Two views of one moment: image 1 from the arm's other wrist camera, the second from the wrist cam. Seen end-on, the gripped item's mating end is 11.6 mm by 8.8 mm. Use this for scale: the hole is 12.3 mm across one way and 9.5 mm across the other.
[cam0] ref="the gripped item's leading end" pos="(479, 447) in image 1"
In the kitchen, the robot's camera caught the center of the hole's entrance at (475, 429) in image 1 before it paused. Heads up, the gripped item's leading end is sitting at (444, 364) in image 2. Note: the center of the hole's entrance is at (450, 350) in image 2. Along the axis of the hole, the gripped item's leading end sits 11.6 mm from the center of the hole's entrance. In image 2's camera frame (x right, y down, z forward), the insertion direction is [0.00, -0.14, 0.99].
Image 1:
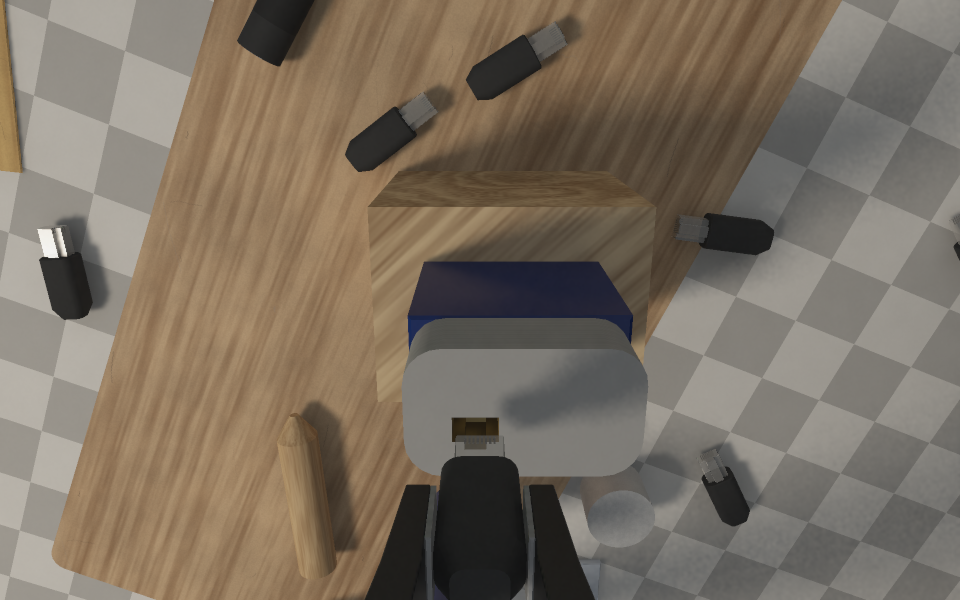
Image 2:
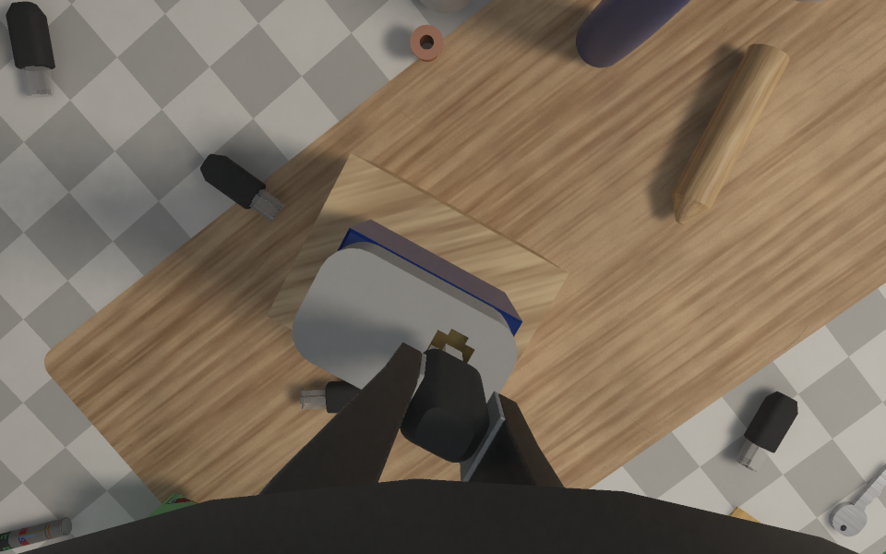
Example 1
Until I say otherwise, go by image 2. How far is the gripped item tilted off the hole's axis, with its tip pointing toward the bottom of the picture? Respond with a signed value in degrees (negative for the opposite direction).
0
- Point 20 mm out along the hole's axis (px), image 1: (474, 472)
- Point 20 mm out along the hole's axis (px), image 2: (451, 370)
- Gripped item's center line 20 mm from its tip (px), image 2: (444, 388)
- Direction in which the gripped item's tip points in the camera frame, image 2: [0.00, -0.14, 0.99]
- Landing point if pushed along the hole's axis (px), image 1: (479, 423)
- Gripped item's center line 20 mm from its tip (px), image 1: (479, 495)
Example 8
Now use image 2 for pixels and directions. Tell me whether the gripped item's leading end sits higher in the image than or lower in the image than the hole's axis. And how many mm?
1.0 mm lower
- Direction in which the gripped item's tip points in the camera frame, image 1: [0.00, -0.32, 0.95]
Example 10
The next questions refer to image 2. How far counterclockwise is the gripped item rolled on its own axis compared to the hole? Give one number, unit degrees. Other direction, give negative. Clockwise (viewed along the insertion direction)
0
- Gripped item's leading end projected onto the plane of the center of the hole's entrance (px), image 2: (444, 353)
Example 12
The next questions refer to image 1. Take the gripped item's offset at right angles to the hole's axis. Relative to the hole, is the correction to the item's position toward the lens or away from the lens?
Away from the lens
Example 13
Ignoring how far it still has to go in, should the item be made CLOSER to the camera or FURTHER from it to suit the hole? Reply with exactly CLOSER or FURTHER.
FURTHER
